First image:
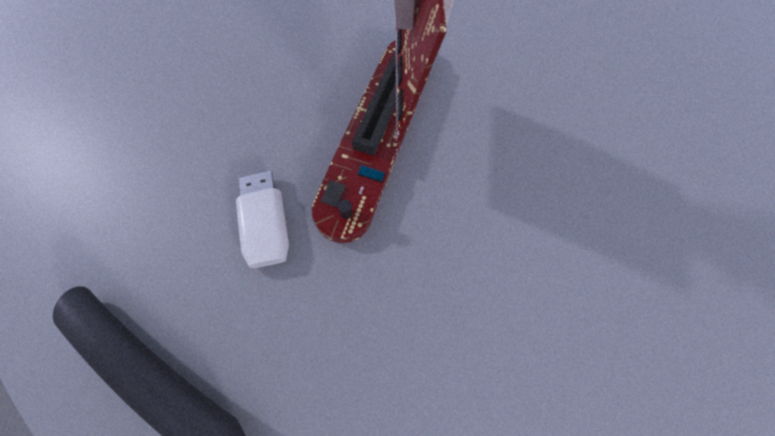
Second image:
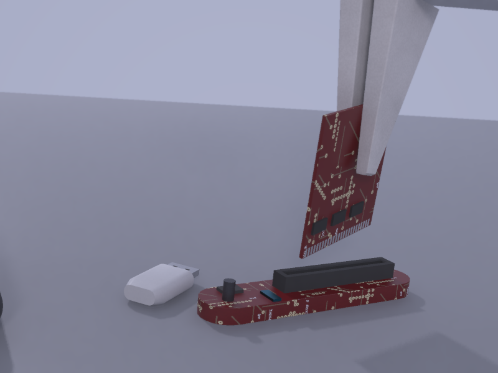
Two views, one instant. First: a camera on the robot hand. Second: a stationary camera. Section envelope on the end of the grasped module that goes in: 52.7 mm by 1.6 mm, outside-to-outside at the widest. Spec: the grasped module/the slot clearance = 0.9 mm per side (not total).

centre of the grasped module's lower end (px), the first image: [397, 80]
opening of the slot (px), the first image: [388, 87]
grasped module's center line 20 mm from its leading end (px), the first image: [407, 48]
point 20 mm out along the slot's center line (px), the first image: [390, 55]
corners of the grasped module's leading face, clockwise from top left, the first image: [395, 30], [399, 30], [400, 140], [395, 140]
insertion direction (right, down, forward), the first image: [-0.01, 0.32, 0.95]
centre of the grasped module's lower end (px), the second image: [336, 240]
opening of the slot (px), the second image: [336, 266]
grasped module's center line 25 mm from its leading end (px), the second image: [346, 186]
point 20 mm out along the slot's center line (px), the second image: [342, 222]
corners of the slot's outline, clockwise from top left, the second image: [283, 271], [380, 259], [385, 261], [287, 274]
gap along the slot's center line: 14.2 mm
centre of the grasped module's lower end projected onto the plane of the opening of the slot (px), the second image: [332, 272]
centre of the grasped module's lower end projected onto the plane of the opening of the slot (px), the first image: [396, 101]
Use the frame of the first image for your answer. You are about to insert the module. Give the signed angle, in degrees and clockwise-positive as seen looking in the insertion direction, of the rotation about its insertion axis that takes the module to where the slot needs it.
+19°
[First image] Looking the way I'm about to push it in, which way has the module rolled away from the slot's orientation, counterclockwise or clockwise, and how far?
Counterclockwise, 19°.
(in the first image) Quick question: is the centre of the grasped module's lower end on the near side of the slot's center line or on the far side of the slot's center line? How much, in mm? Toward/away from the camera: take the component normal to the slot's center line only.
near side, 7.8 mm
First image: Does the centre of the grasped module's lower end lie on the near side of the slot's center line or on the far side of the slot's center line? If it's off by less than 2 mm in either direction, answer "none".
near side
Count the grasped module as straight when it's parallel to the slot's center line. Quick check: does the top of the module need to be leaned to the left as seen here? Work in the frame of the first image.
Yes.
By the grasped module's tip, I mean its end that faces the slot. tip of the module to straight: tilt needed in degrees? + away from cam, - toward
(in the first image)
-6°
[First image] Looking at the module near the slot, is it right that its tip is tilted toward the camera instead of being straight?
No
